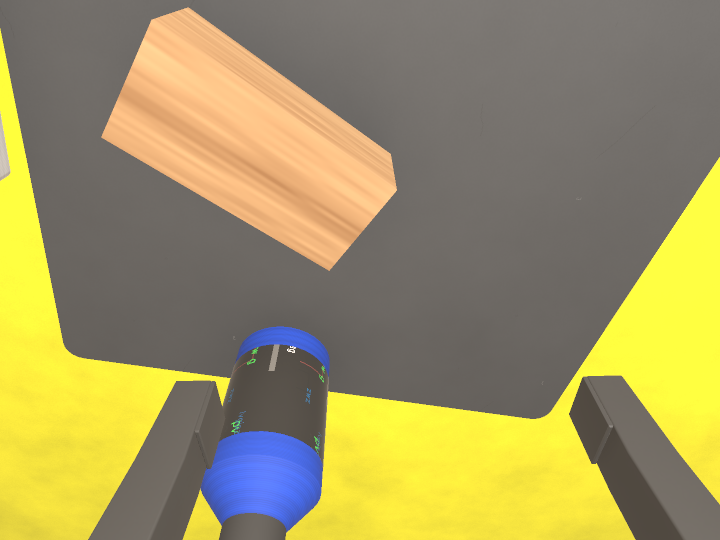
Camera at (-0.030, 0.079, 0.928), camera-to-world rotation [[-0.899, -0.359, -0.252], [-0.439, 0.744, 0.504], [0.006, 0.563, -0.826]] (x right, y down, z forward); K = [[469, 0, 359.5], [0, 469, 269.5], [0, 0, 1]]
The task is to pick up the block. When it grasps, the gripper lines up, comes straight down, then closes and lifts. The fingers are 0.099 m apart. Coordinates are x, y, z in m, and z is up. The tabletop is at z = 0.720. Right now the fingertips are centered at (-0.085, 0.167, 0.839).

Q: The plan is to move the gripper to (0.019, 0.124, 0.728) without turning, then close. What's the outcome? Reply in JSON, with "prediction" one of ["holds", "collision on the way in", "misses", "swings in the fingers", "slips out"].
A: {"prediction": "slips out"}

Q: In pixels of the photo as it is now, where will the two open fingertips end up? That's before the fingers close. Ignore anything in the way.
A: (54, 14) and (318, 11)

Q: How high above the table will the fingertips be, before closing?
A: 0.008 m
